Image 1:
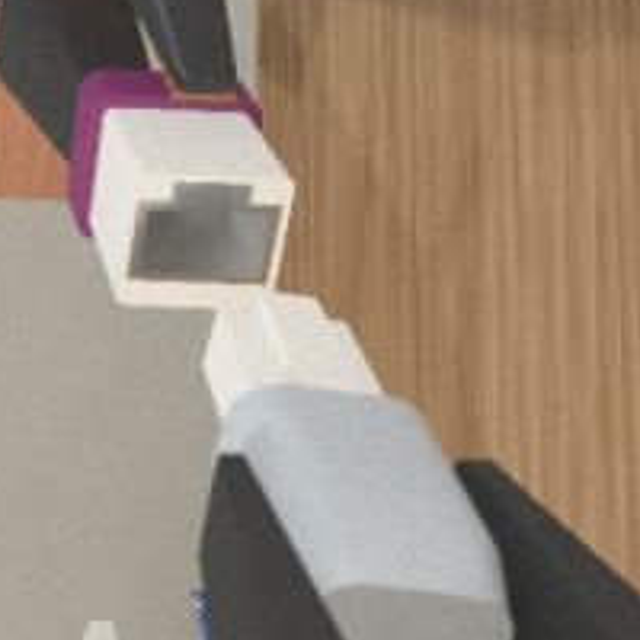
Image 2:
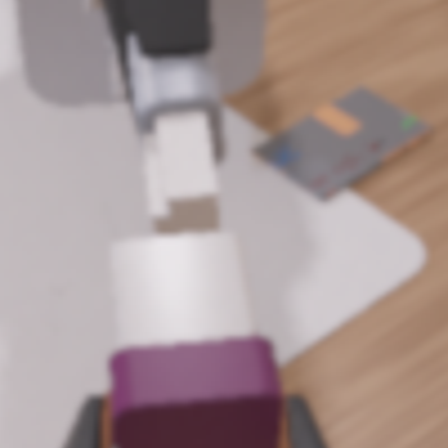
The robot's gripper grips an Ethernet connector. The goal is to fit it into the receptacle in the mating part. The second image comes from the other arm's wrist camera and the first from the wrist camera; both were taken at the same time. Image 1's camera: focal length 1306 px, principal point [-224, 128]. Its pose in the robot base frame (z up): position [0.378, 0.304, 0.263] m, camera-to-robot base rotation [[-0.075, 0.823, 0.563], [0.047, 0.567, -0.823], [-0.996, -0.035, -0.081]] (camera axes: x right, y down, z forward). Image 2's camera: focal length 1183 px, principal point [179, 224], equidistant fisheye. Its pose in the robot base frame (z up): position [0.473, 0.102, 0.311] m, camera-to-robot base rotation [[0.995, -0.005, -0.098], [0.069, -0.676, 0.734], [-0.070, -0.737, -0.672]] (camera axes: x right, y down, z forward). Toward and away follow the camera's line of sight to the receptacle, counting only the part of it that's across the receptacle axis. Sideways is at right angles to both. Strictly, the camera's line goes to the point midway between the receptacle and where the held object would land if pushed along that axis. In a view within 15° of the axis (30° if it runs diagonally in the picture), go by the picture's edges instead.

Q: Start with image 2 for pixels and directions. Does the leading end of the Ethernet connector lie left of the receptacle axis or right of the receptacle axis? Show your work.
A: Leading end at [194, 224], receptacle at [177, 279]
Gap along the axis ≈ 12.3 mm
Pushed straight in, it lands at [205, 297]
Its miss has a component of 25.7 px right
Scale that way ≈ 8.09 px/mm
Offset = 25.7 / 8.09 = 3.2 mm
So: Right

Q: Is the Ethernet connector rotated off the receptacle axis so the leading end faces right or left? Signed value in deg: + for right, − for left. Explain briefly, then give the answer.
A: Leading end at [194, 224]
30 mm back along its center line: [172, 67]
If it were straight, that would be at [172, 75]
The difference has a component of 1.5 px right
At about 6.72 px/mm, that's 1.5 / 6.72 = 0.2 mm
Its tail end leans asin(0.2 / 30) = 0° that way
So: 0

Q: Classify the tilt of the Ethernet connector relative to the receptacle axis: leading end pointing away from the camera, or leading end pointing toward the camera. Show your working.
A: Leading end at [194, 224]
30 mm back along its center line: [172, 67]
If it were straight, that would be at [172, 75]
The difference has a component of 7.7 px toward the camera
At about 5.05 px/mm, that's 7.7 / 5.05 = 1.5 mm
Its tail end leans asin(1.5 / 30) = 3° that way, so its leading end points away from the camera
So: Away

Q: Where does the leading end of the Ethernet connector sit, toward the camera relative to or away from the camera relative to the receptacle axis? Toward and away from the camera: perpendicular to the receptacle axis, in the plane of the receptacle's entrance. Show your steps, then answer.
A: Image 2: leading end at [194, 224], receptacle at [177, 279]
Image 1: leading end at [272, 342], receptacle at [203, 243]
Let g be the gap along the axis, d the offset away from image 2's camera, and s the offset to the right in image 2
s ≈ 3.2 mm
In image 2 it looks 6.9 mm out along the axis: 0.78 g - 0.63 d + 0.01 s = 6.9
In image 1 it looks 10.9 mm out along the axis: 0.54 g + 0.49 d + 0.68 s = 10.9
Solving: g = 12.3 mm, d = 4.3 mm
So: Away

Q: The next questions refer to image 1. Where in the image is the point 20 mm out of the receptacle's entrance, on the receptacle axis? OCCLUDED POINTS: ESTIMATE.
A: [259, 356]

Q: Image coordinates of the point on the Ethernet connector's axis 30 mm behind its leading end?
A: [372, 574]

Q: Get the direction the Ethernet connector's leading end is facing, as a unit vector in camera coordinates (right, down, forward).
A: [0.10, -0.42, 0.90]

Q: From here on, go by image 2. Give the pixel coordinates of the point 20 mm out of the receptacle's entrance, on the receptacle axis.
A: [161, 163]

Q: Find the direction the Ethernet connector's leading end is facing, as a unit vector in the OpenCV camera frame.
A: [0.10, 0.77, -0.62]

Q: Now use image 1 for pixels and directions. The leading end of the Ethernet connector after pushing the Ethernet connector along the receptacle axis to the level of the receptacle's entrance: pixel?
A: [237, 274]
